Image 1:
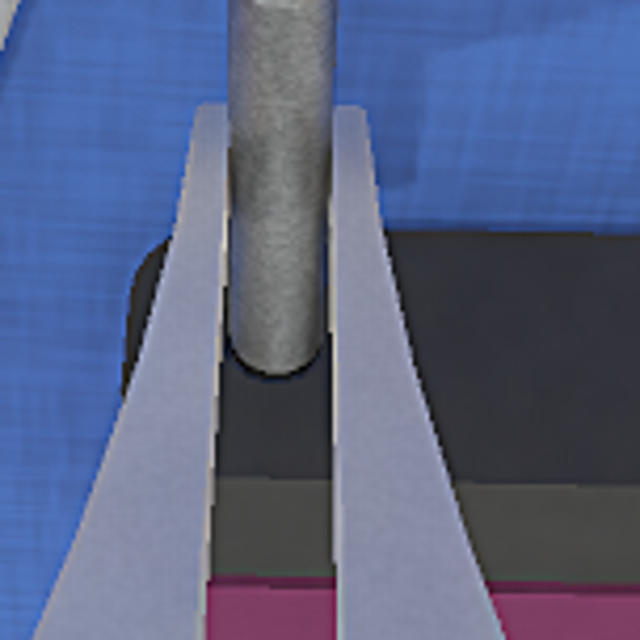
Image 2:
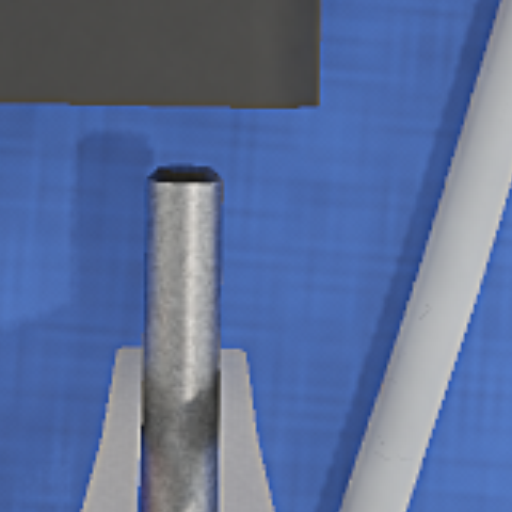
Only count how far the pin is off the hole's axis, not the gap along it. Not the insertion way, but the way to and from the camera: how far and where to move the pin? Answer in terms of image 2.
5 mm farther from the camera
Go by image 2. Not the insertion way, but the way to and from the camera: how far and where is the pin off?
5 mm too close to the camera
